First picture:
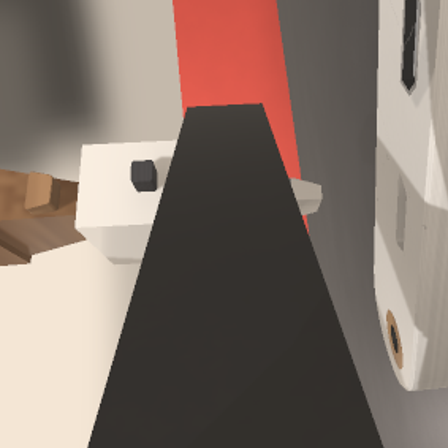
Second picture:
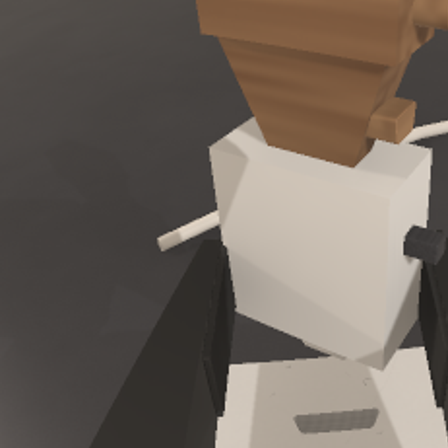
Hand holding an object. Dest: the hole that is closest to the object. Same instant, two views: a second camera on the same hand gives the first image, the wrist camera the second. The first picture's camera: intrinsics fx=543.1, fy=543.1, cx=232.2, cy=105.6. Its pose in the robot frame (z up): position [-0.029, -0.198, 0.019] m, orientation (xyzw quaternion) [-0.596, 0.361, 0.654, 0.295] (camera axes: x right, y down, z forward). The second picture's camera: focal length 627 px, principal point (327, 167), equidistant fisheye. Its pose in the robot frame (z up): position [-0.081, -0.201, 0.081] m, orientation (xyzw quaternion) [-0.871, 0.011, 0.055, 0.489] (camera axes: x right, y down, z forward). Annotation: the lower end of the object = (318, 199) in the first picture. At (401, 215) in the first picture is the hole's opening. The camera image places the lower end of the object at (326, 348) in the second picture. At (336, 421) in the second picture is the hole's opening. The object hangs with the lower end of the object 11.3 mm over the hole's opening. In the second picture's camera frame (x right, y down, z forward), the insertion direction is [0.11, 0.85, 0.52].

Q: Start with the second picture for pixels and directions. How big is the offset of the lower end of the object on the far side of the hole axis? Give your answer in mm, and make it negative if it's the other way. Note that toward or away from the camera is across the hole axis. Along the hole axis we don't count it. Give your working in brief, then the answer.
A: The second picture: tip at (326, 348), hole at (336, 421)
The first picture: tip at (318, 199), hole at (401, 215)
Let g be the gap along the axis, d the offset away from the second picture's camera, and s the offset to the right in the second picture
s ≈ 0.4 mm
In the second picture it looks 11.4 mm out along the axis: 0.59 g + 0.81 d = 11.4
In the first picture it looks 12.0 mm out along the axis: 0.97 g + 0.18 d - 0.15 s = 12.0
Solving: g = 11.4 mm, d = 5.8 mm
Answer: +5.8
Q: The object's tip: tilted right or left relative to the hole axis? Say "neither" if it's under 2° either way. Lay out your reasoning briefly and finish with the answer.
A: Tip at (326, 348)
50 mm back along its center line: (314, 26)
If it were straight, that would be at (277, 29)
The difference has a component of 36.4 px right
At about 9.13 px/mm, that's 36.4 / 9.13 = 4.0 mm
Its rear end leans asin(4.0 / 50) = 5° that way, so its tip points left
Answer: Left
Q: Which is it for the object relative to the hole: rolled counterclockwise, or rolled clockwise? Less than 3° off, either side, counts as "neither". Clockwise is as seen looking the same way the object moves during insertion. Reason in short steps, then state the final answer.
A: Across its tip, its midline runs from (304, 339) to (350, 357)
Matched to the hole, that would run from (300, 349) to (353, 347)
So it's rolled about 32° clockwise
Answer: Clockwise
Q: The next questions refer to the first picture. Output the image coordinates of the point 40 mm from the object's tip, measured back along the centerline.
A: (66, 212)
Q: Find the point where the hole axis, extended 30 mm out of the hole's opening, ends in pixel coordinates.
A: (200, 238)
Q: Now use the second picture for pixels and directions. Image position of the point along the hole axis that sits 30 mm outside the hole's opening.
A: (313, 283)
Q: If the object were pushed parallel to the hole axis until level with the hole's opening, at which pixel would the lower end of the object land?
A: (334, 393)
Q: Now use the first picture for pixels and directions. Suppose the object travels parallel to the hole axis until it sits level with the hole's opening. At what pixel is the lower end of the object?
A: (389, 191)
